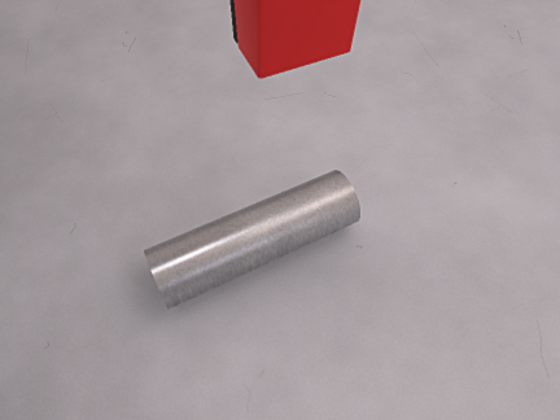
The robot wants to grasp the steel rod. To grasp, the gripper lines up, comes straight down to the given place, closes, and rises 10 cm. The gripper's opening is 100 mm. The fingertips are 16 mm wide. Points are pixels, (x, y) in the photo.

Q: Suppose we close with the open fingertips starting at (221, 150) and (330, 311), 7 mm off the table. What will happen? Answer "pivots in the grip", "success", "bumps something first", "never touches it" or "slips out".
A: success
